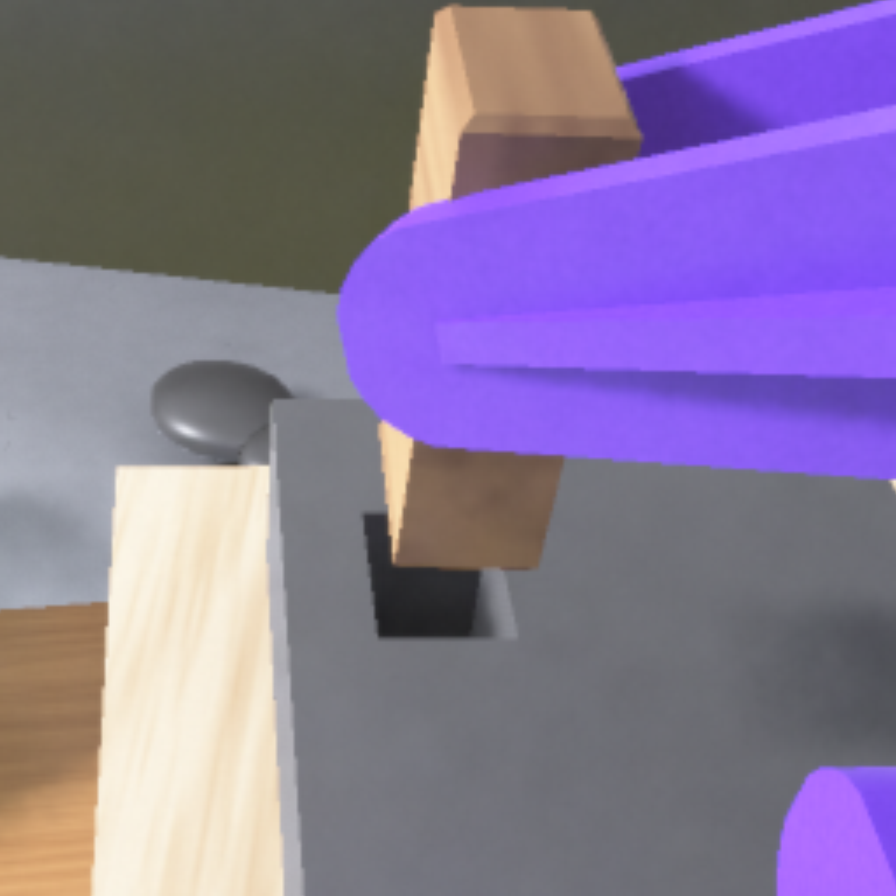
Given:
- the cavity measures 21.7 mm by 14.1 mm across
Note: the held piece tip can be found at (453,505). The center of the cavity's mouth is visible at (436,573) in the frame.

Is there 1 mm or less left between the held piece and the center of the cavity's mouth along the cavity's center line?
no
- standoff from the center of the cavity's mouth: 17.5 mm
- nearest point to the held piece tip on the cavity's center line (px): (458,423)
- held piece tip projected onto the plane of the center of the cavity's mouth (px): (431,656)
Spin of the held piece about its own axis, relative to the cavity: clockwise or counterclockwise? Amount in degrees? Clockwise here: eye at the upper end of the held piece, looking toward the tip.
1° clockwise
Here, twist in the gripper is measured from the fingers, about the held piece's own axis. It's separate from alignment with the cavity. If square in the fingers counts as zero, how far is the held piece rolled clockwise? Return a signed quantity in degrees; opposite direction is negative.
-29
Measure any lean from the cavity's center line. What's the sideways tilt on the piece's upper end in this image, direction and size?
Right, 2°
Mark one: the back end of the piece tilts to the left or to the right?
right
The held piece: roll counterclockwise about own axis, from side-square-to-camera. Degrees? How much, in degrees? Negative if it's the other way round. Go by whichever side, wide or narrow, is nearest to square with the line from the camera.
11
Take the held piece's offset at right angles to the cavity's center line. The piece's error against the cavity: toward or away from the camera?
Toward
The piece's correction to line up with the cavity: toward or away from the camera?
Away
